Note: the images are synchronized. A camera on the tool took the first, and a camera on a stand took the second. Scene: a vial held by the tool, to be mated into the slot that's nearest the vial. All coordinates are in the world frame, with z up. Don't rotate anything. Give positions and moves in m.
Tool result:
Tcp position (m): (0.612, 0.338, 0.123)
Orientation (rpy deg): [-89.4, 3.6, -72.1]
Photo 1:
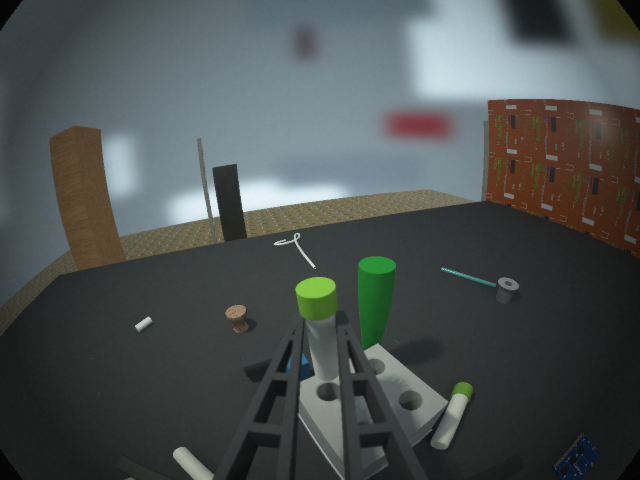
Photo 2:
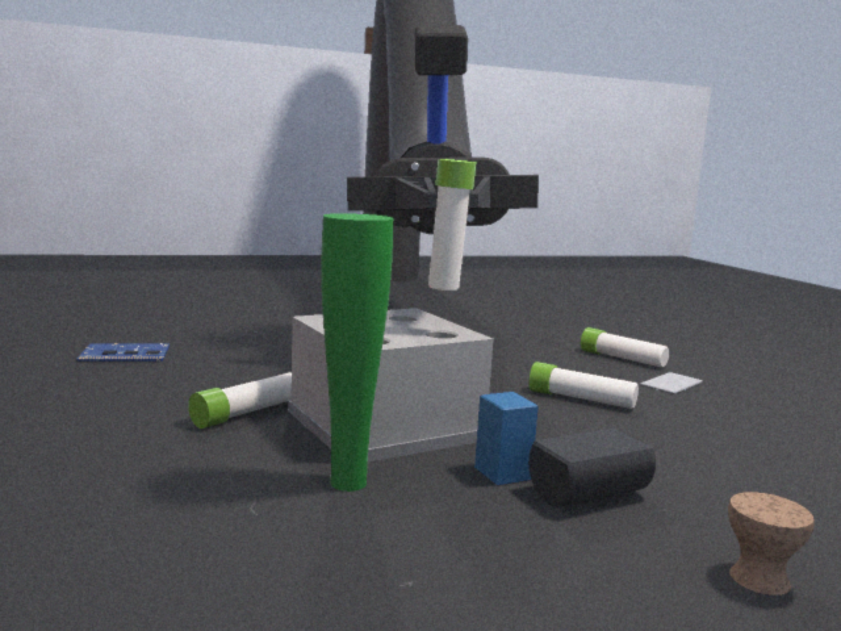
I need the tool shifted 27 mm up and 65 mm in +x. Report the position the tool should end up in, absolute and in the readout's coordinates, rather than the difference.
(0.677, 0.338, 0.150)
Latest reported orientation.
[-89.4, 3.6, -72.1]
